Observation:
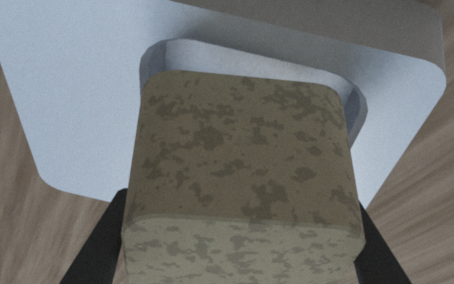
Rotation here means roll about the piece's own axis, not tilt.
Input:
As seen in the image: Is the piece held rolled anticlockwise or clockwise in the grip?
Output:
Clockwise

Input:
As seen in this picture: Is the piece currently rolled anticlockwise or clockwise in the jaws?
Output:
Clockwise

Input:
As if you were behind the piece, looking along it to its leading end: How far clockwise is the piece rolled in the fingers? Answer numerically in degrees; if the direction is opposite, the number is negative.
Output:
7

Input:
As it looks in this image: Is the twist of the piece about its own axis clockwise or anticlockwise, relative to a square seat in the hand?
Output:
Clockwise
